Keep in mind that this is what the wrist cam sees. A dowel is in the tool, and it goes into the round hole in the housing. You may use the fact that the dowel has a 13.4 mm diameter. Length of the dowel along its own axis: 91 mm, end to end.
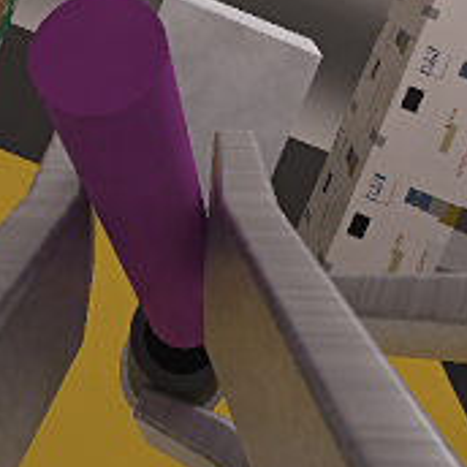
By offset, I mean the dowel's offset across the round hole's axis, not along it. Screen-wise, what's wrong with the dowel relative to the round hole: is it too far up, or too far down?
It's too far up on the screen.
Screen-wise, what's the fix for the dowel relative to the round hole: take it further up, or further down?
Take it further down on the screen.
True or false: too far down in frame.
False
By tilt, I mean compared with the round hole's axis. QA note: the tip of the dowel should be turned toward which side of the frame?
Left
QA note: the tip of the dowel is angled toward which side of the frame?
Right
